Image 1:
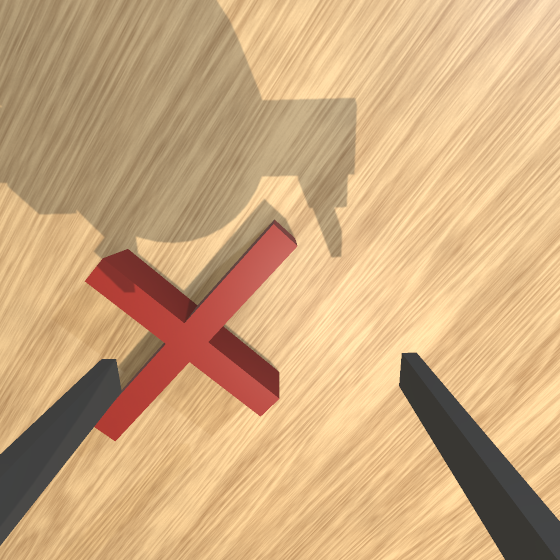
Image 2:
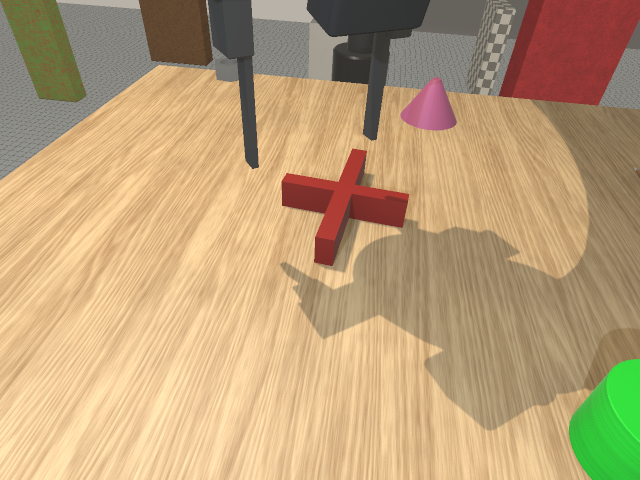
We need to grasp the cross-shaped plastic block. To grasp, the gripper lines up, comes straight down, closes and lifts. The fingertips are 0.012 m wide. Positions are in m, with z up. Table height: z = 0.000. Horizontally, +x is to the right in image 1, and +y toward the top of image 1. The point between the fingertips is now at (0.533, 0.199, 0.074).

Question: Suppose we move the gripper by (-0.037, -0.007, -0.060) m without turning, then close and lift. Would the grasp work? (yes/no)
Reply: yes

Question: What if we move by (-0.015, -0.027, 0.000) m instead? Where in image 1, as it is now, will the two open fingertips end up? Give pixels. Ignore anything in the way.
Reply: (84, 445) and (347, 440)

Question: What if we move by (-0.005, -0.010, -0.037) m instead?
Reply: (151, 349) and (354, 345)

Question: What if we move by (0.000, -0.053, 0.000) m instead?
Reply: (138, 507) and (385, 502)
